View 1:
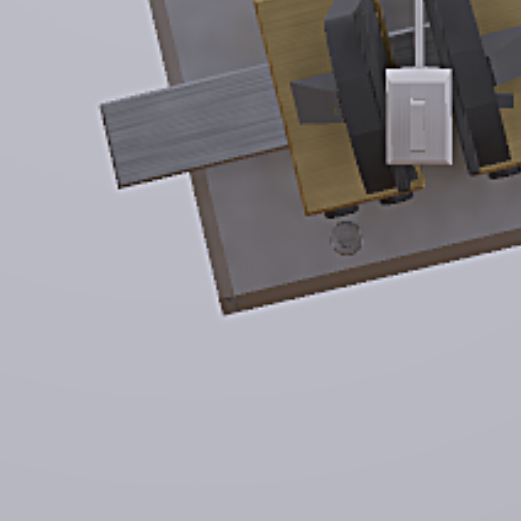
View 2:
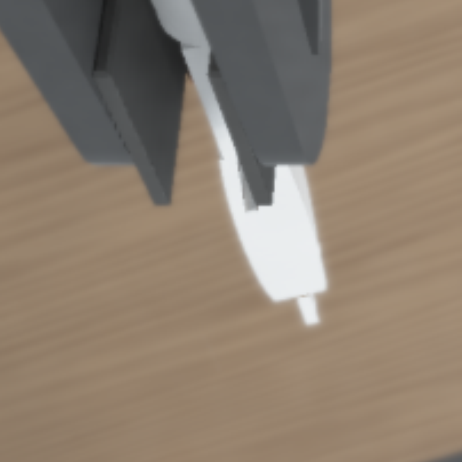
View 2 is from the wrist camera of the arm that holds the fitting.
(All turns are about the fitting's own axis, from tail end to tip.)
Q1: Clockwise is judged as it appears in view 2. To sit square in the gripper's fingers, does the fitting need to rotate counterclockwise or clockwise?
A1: clockwise
